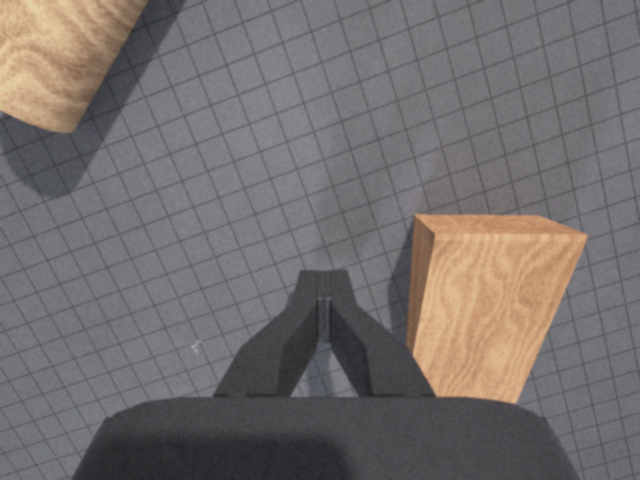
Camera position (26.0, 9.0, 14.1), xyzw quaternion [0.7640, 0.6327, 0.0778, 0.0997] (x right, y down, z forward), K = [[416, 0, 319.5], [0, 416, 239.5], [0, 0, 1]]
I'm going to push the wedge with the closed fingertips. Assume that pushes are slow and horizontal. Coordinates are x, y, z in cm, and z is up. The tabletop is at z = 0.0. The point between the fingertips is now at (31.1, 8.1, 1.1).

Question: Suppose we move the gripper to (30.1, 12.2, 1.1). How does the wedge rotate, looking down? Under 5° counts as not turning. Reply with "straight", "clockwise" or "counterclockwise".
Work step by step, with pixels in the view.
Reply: The push goes from (323, 291) to (444, 242).
In the view, it goes mostly right.
The center of mass is at (478, 296).
The push's line passes above the center of mass.
Pushing right, above the center of mass, turns it clockwise.
Answer: clockwise

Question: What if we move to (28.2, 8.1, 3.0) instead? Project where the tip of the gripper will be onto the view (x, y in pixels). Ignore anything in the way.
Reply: (304, 220)

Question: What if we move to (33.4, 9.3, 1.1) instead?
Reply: (370, 345)
